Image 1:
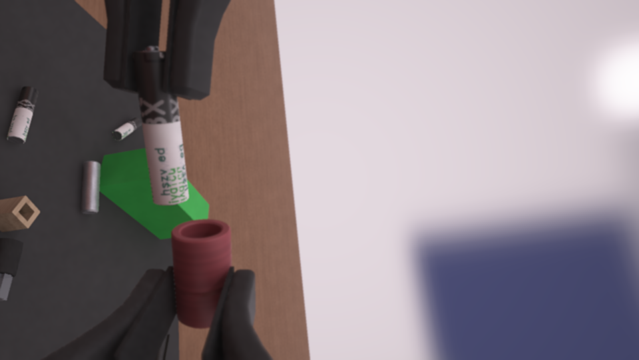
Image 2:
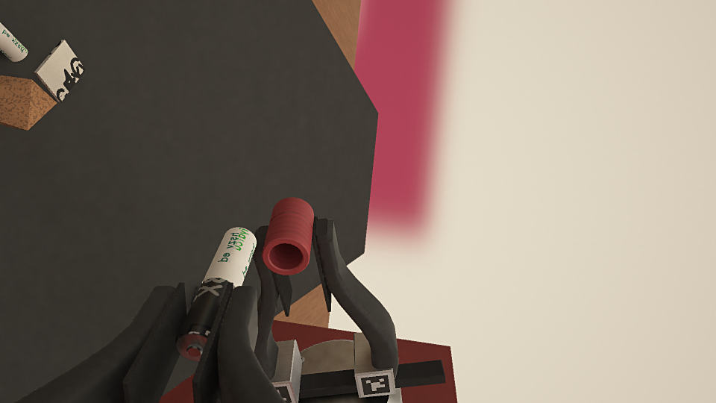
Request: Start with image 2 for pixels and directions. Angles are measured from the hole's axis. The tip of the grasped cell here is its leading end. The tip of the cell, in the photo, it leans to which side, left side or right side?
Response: right

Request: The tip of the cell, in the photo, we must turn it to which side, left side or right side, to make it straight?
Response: left

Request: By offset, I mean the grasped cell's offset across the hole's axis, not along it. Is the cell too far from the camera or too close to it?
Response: Too close to the camera, by 6.5 mm.

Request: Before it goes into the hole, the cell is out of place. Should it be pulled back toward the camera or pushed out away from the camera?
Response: Pushed out

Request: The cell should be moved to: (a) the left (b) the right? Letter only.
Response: b
